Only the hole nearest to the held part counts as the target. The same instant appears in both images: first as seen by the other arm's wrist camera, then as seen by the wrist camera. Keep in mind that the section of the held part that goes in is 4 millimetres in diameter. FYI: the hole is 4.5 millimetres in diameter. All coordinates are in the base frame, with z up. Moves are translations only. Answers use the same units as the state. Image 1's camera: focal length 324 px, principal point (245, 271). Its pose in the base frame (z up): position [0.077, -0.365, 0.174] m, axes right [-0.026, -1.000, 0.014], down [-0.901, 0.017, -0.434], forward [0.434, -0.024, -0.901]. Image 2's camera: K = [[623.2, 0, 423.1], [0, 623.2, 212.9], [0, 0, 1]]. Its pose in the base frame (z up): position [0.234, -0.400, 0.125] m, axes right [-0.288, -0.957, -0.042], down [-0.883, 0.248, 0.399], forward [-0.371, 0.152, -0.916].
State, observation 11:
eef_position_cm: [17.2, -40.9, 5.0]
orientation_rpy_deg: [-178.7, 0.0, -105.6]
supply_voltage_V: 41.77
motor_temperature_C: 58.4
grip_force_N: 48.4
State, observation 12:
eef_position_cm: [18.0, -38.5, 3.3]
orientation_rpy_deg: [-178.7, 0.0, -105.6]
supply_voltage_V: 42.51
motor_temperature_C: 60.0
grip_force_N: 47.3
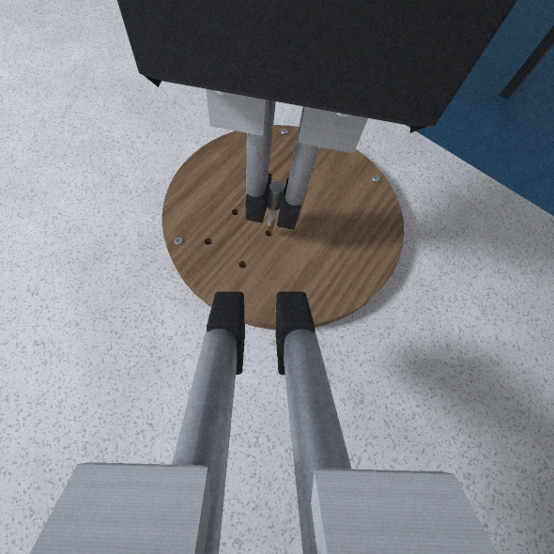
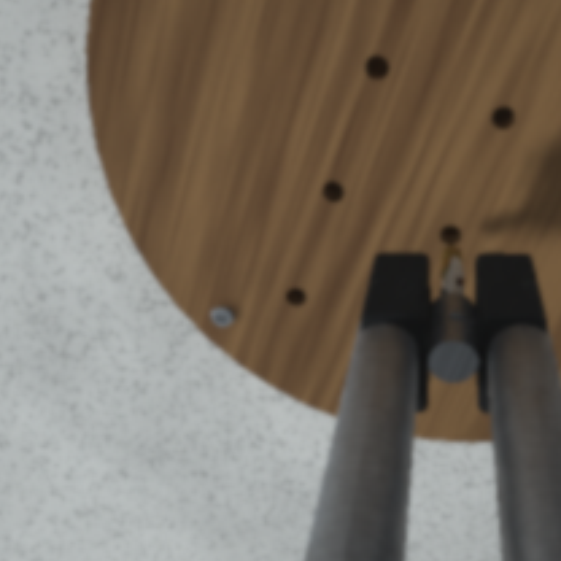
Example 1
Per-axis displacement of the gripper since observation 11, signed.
[0.8, 2.4, -1.7]

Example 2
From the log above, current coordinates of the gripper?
[18.0, -38.5, 3.3]

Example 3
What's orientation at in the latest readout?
[-178.7, 0.0, -105.6]

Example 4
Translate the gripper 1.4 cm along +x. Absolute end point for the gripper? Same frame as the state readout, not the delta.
[19.4, -38.5, 3.3]
